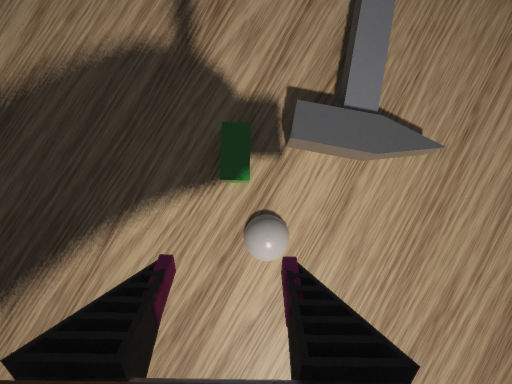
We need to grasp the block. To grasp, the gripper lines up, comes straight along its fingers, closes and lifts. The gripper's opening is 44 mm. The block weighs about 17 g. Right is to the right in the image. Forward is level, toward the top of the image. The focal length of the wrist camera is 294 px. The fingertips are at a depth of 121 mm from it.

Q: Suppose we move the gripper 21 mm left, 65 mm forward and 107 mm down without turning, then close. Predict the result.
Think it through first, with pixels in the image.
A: Open fingertips: (186, 156) and (241, 157)
Their height above the table: 6 mm
Way in: a finger hits the block at (247, 174).
Answer: A finger hits the block on the way in.

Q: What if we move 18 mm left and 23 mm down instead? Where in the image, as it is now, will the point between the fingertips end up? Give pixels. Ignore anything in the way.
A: (196, 255)

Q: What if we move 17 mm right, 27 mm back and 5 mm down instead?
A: (269, 325)

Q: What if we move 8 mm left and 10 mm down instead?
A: (212, 259)

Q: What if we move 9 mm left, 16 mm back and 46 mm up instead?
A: (177, 360)

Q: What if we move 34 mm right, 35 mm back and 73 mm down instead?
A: (289, 298)

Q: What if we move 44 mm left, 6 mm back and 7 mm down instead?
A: (128, 274)

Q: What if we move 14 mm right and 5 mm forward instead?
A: (261, 251)
